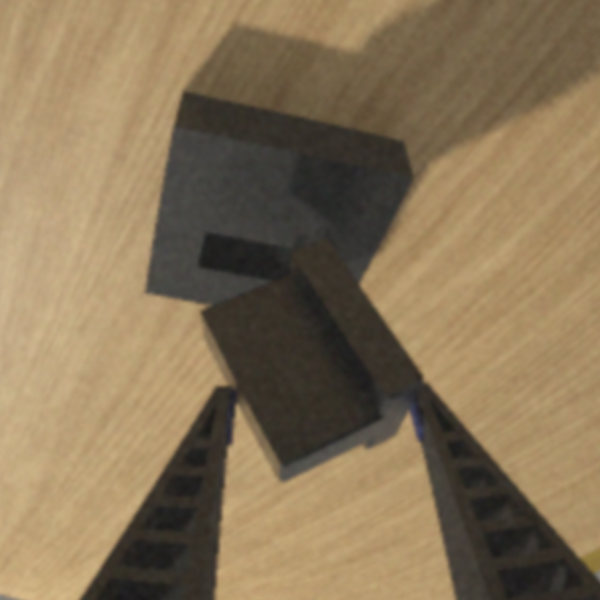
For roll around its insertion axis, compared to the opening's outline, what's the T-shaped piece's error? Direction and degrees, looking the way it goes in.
Counterclockwise 15°

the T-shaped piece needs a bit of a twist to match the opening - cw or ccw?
cw

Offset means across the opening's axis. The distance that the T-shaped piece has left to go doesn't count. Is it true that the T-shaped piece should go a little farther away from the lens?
Yes

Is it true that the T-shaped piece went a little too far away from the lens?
No

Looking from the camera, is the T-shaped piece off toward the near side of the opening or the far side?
Near side

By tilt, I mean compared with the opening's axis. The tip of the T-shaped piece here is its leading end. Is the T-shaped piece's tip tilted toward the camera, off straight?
Yes.

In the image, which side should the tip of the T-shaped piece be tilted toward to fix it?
Right
